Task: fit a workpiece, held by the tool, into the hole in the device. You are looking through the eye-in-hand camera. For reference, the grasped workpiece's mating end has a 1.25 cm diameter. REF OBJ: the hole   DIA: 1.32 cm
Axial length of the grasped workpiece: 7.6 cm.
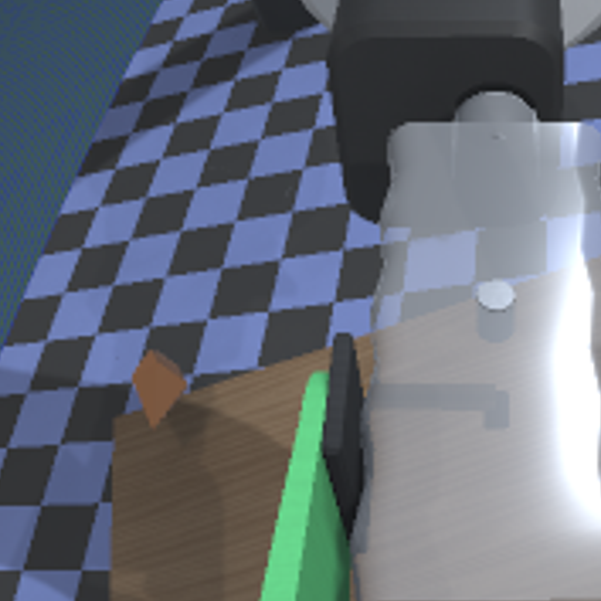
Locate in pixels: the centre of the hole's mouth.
(495, 116)
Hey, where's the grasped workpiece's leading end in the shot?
(495, 122)
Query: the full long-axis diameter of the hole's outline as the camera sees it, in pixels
86 px
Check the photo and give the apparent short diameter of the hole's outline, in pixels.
66 px
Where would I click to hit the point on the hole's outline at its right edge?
(538, 116)
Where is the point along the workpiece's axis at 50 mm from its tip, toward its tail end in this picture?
(496, 409)
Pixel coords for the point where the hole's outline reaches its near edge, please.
(495, 82)
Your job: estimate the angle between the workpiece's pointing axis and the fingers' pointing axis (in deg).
0°
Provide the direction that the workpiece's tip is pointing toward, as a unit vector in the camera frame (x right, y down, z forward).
[-0.03, -0.74, 0.67]
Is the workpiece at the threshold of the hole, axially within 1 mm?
No
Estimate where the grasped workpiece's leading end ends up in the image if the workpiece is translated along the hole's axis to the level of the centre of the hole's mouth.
(495, 104)
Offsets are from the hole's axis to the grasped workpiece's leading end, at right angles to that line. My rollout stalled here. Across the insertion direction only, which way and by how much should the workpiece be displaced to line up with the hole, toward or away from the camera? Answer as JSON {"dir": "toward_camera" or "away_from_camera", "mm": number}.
{"dir": "away_from_camera", "mm": 2.4}
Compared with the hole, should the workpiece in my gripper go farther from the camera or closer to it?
It should go farther from the camera.
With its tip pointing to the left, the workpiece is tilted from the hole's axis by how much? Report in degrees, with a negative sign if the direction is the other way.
0
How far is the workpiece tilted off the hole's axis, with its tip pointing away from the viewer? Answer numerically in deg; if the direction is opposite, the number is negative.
0
